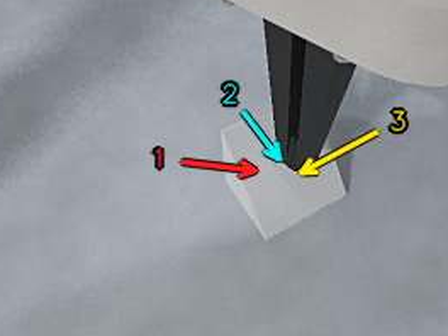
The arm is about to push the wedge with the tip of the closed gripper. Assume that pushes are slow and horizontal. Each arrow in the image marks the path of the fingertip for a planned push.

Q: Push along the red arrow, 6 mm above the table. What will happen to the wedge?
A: It slides, and turns counterclockwise by about 20° (seen from above).
